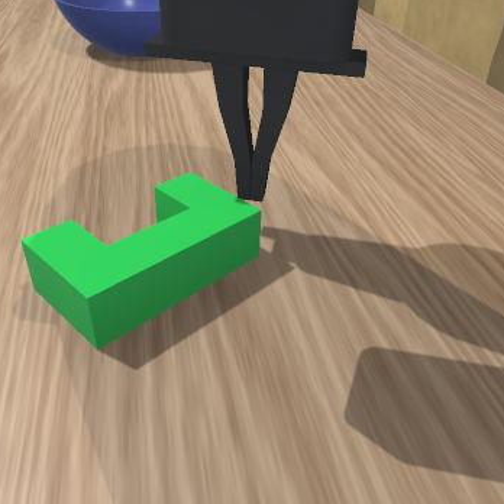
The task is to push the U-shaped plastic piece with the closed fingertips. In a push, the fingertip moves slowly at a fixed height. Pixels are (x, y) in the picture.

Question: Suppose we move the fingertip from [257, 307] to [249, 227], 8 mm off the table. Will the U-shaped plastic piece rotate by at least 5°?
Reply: Yes.

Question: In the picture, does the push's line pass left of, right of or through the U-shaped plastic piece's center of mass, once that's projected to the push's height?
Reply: Right of it

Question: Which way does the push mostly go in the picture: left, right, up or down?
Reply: up
